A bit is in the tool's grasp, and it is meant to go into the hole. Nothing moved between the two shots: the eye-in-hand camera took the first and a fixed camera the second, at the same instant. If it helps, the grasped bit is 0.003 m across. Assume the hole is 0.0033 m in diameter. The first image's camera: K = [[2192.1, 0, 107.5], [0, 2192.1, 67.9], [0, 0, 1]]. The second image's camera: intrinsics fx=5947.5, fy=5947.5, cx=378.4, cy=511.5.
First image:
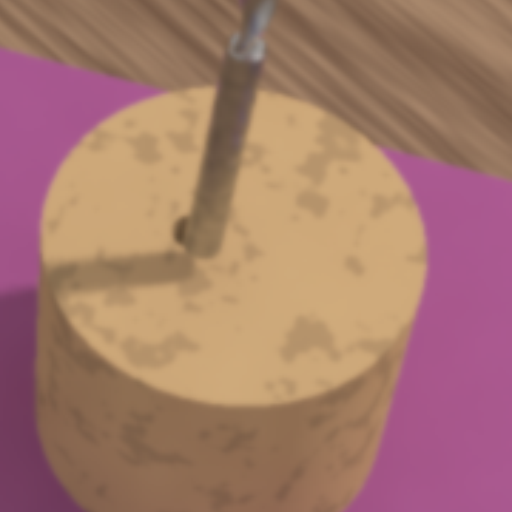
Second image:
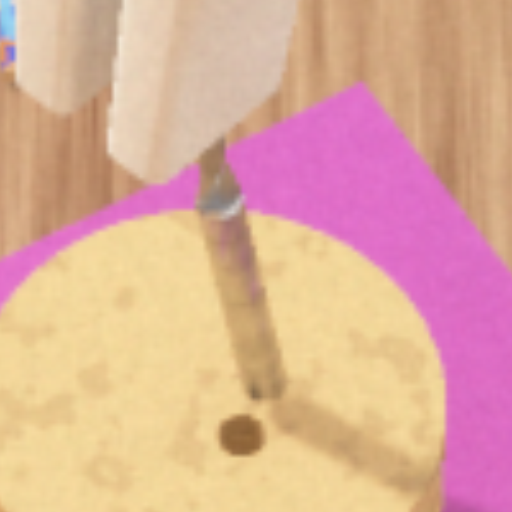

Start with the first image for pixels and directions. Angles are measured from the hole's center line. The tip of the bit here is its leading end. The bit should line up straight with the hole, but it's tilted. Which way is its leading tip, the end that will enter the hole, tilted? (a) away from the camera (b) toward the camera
b
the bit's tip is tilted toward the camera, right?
yes
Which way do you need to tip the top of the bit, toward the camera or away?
toward
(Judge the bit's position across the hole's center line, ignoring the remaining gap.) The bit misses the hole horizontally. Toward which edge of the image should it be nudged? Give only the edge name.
left
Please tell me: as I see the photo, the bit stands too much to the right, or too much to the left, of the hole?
Too much to the right
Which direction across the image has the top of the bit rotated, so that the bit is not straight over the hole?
Right
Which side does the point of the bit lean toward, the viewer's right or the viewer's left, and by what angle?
The viewer's left, 3°
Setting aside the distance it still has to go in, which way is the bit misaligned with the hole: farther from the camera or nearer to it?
Nearer
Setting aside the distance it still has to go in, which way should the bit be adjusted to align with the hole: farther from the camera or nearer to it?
Farther
